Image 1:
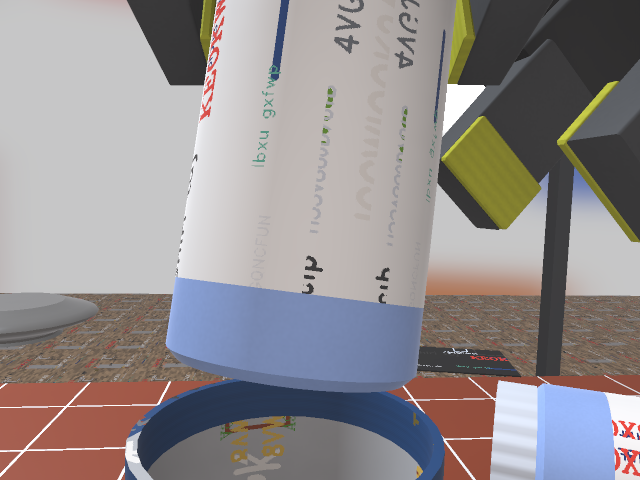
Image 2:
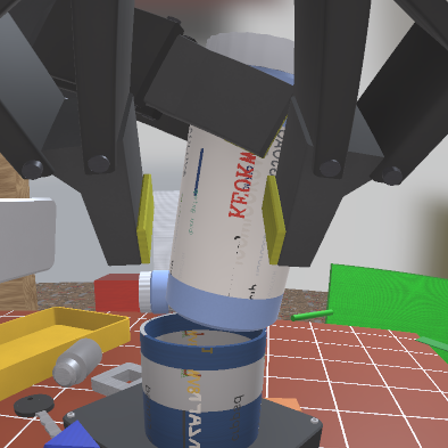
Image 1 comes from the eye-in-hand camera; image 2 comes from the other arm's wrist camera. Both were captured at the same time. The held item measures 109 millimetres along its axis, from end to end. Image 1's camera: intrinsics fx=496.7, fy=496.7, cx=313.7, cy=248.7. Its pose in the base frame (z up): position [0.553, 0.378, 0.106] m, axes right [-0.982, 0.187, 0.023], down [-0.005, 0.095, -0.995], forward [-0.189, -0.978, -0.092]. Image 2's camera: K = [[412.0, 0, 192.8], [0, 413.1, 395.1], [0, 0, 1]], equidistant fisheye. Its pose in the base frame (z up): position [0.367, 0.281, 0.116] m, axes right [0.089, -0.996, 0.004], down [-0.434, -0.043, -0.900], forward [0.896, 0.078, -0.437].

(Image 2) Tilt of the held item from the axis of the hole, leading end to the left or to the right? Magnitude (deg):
left, 9°
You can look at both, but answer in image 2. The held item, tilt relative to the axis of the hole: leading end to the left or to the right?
left
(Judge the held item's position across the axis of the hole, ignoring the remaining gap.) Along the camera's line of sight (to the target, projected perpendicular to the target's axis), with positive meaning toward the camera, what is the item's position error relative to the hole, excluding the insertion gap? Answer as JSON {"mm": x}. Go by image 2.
{"mm": 1.8}
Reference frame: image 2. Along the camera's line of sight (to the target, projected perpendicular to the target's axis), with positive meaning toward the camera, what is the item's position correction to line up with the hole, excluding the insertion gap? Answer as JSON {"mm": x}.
{"mm": -1.8}
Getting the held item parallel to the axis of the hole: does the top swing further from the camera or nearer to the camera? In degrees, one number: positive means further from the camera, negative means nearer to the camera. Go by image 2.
+8
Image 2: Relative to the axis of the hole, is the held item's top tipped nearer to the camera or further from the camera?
nearer
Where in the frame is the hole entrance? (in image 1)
[287, 427]
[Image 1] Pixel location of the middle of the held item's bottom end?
[290, 365]
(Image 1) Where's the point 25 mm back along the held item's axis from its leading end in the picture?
[306, 240]
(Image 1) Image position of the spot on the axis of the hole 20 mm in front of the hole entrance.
[289, 319]
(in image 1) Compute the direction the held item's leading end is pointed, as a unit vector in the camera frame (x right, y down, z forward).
[-0.12, 0.99, -0.09]
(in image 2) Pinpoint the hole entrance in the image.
[203, 326]
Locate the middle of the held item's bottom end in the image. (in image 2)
[221, 308]
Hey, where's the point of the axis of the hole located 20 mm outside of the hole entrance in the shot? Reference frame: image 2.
[203, 281]
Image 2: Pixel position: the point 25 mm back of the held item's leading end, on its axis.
[231, 252]
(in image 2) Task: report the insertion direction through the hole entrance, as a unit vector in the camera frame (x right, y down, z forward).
[0.00, 0.90, 0.44]
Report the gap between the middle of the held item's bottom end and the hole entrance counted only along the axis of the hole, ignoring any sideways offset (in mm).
8.9 mm
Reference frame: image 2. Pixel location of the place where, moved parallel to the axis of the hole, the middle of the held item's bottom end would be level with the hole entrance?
[220, 328]
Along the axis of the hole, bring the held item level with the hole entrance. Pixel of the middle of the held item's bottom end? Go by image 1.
[290, 409]
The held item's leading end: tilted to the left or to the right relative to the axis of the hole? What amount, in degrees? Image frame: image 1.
left, 6°
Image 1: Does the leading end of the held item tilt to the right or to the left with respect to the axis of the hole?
left
